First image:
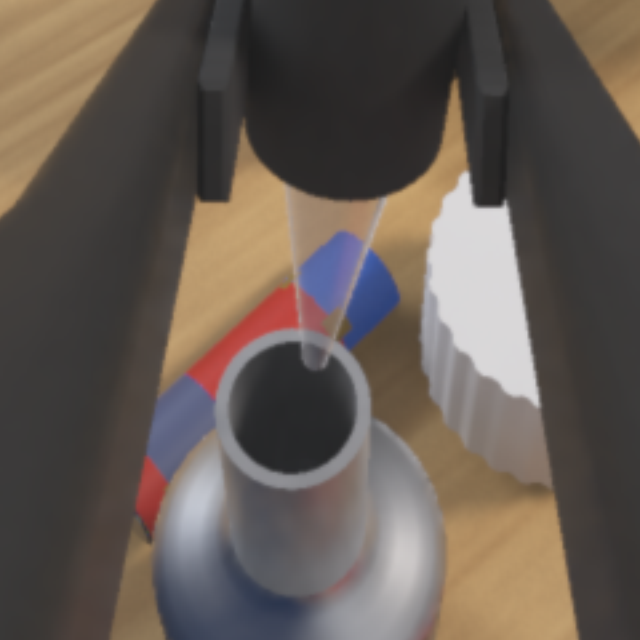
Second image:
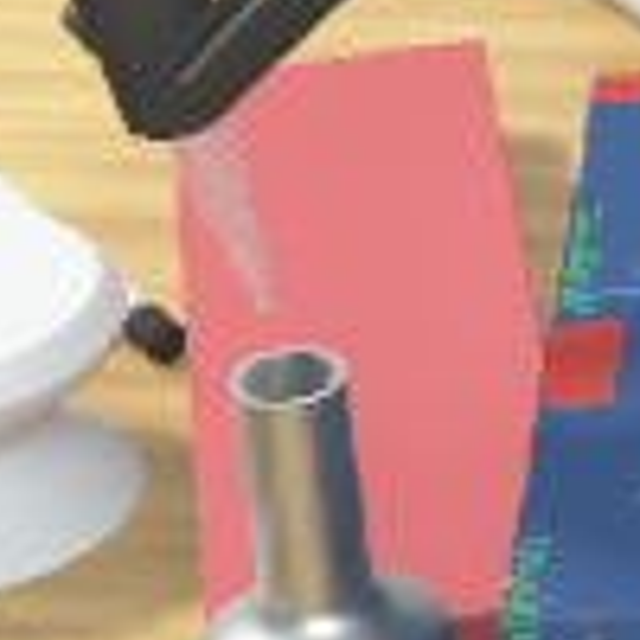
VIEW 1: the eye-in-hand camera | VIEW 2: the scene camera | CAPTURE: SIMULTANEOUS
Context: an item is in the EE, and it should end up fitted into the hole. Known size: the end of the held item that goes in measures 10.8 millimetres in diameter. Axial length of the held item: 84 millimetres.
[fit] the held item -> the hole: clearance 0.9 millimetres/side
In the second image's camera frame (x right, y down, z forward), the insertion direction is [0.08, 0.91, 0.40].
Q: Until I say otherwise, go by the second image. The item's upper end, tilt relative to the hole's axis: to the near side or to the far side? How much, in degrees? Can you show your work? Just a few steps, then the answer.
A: If it were straight, the item would be seen about 61° from end-on
It's seen about 60° from end-on
Its upper end leans 61 - 60 = 1° to the near side, so its tip points to the far side
Final answer: 1 degree to the near side
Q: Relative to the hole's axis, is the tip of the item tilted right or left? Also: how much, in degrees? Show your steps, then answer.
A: Tip at [267, 304]
30 mm back along its center line: [190, 116]
If it were straight, that would be at [238, 100]
The difference has a component of 49.9 px left
At about 7.87 px/mm, that's 49.9 / 7.87 = 6.3 mm
Its upper end leans asin(6.3 / 30) = 12° that way, so its tip points right
Final answer: 12 degrees right
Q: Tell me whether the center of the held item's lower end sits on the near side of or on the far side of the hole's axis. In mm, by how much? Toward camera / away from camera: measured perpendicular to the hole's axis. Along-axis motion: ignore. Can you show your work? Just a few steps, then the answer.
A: The second image: tip at [267, 304], hole at [288, 377]
The first image: tip at [314, 359], hole at [292, 405]
Let g be the gap along the axis, d the offset away from the second image's camera, and s the offset to the right in the second image
s ≈ -1.3 mm
In the second image it looks 9.7 mm out along the axis: 0.87 g + 0.5 d = 9.7
In the first image it looks 2.2 mm across the axis (right is positive): 0.82 d - 0.57 s = 2.2
Solving: g = 10.1 mm, d = 1.8 mm
Final answer: 1.8 mm to the far side
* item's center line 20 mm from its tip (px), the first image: [332, 218]
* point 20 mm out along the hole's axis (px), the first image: [288, 315]
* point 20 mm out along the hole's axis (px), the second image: [269, 243]
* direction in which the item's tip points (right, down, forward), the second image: [0.28, 0.85, 0.44]
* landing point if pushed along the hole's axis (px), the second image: [277, 371]
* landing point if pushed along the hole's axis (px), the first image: [315, 403]
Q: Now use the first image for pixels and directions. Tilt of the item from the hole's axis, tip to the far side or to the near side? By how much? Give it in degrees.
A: 11 degrees to the near side
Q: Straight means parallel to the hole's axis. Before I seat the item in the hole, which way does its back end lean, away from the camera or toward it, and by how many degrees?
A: Away from the camera, by 11 degrees.
